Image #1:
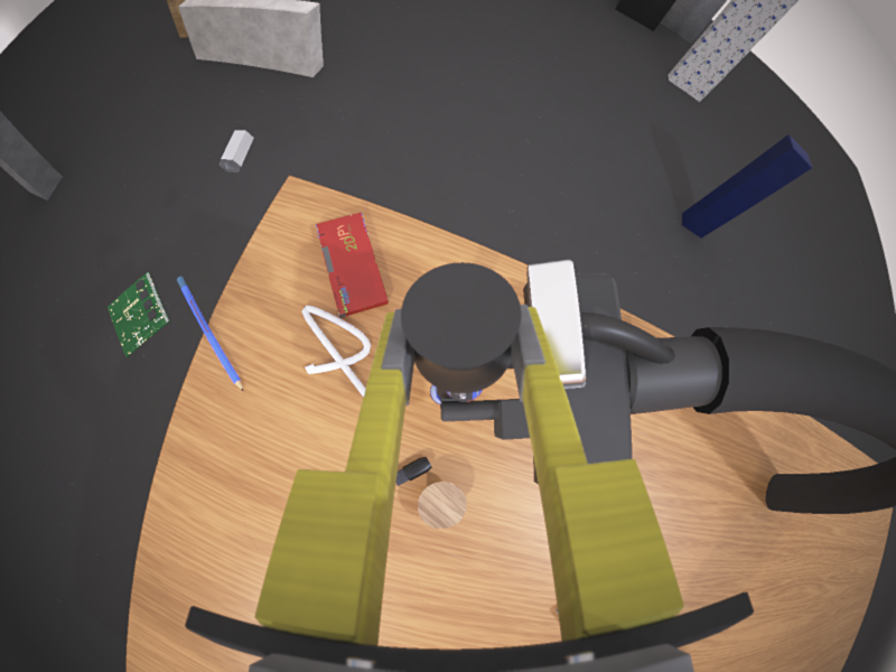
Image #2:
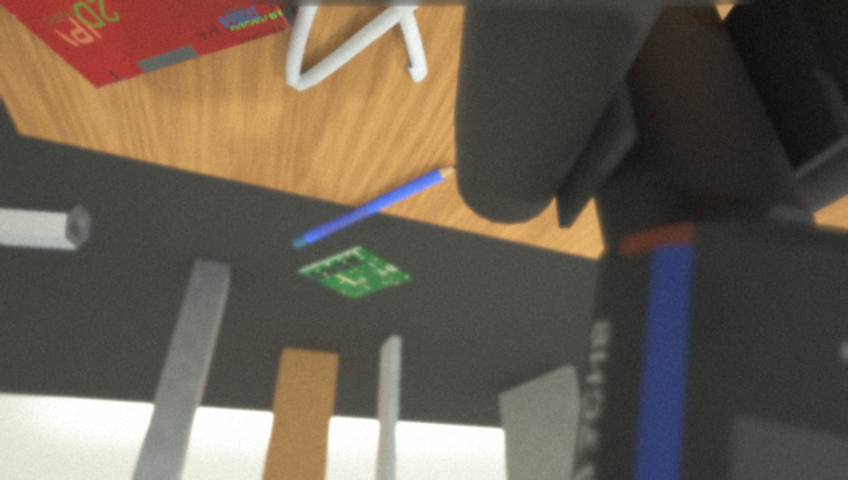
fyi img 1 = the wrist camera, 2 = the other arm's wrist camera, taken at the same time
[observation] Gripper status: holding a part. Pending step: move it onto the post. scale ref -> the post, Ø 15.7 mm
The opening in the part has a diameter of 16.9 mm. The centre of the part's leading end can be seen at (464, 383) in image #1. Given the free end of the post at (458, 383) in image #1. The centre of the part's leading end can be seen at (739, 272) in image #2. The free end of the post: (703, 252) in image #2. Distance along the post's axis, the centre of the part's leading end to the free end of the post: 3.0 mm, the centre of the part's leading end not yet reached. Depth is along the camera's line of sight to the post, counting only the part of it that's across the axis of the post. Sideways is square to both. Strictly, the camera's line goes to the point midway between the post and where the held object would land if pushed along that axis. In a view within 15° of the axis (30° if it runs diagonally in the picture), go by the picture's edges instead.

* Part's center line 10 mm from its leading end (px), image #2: (735, 404)
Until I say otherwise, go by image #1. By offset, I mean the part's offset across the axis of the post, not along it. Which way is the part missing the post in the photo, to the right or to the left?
It's missing it to the right.
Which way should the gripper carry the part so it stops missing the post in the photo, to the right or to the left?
It should carry it to the left.
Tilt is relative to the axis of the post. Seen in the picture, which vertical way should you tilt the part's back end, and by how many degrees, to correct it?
Down, 13°
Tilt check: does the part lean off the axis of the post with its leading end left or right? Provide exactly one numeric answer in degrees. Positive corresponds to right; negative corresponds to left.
10
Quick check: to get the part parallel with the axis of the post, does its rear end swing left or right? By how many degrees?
10° right
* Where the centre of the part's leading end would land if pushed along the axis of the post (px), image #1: (463, 383)
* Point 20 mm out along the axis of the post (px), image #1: (464, 379)
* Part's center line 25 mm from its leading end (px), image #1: (463, 366)
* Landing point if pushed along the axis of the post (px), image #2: (727, 238)
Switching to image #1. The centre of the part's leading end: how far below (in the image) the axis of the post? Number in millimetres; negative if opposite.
0
